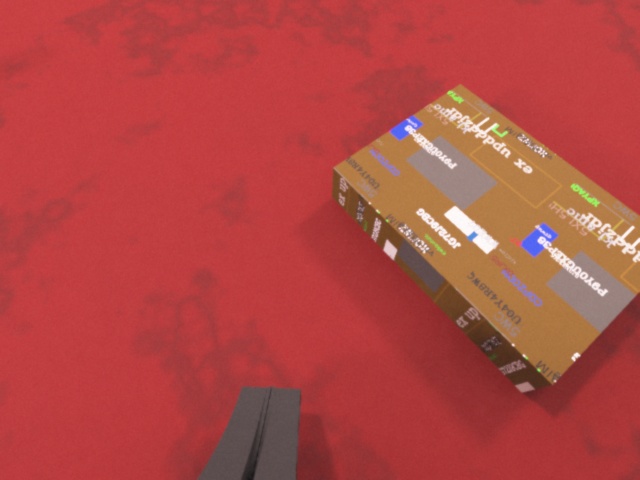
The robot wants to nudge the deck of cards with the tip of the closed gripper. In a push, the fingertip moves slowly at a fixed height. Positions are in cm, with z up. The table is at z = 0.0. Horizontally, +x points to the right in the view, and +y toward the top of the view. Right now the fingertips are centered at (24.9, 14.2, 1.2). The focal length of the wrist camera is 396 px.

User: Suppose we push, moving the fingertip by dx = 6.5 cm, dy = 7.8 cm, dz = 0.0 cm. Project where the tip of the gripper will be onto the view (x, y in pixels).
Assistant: (458, 170)

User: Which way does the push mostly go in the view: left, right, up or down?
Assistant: up

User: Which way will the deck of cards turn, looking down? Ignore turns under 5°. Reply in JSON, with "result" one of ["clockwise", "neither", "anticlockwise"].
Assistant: {"result": "clockwise"}
